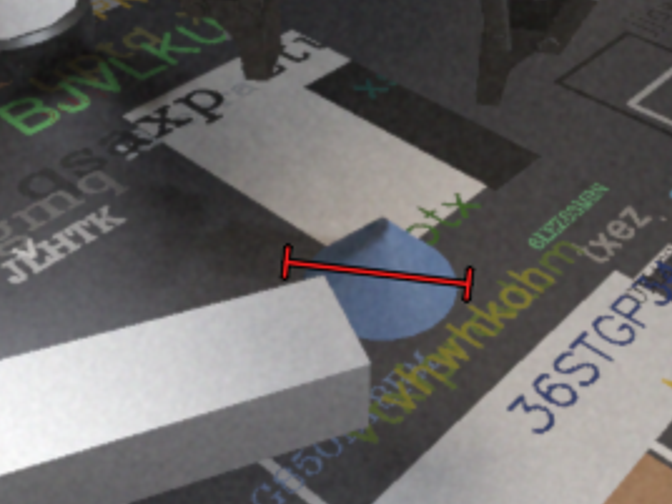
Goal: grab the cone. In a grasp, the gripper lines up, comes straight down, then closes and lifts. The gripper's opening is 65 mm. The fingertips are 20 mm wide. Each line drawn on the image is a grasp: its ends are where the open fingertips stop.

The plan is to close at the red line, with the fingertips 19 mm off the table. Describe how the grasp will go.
It slips out of the fingers as they lift.
